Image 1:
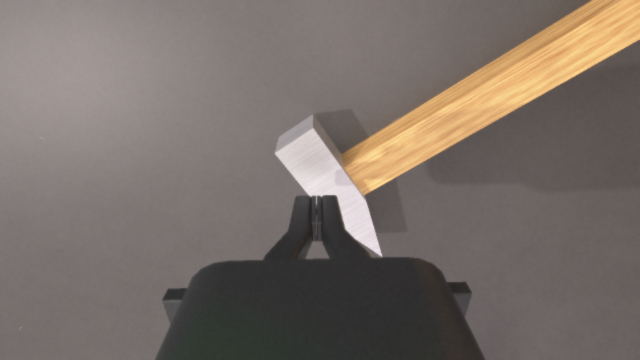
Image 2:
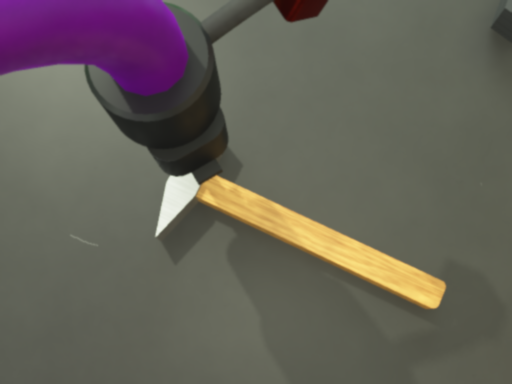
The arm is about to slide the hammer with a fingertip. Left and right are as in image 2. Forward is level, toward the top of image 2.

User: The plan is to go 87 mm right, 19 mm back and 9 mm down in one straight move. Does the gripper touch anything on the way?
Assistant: No.
